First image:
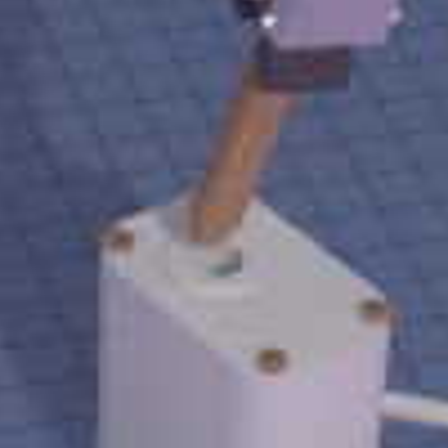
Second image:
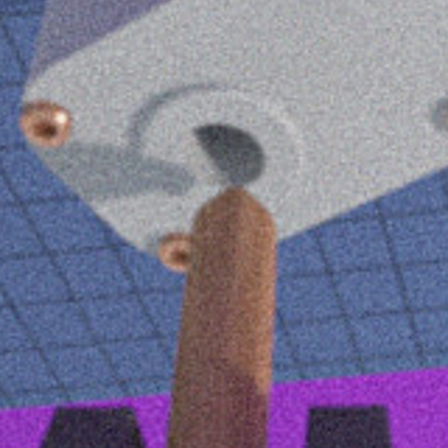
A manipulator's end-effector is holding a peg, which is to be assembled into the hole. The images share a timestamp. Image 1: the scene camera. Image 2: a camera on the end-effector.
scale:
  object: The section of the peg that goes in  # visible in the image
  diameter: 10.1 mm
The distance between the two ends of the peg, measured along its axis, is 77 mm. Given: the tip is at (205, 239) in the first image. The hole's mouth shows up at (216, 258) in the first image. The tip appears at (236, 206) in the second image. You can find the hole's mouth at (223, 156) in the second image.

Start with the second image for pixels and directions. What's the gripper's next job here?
Swing the peg's back end 15.4° away from the viewer, pivoting on its tip. Move the peg 2.4 mm to the left and 2.2 mm toward the viewer. Then push it straight in.
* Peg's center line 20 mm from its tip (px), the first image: (237, 159)
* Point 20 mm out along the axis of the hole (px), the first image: (221, 172)
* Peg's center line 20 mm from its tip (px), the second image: (229, 294)
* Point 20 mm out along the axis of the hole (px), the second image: (205, 275)
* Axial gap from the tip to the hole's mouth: 5.9 mm
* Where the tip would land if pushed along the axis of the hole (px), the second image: (240, 173)
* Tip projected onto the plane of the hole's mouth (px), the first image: (204, 264)
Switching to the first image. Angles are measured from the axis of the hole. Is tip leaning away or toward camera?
away
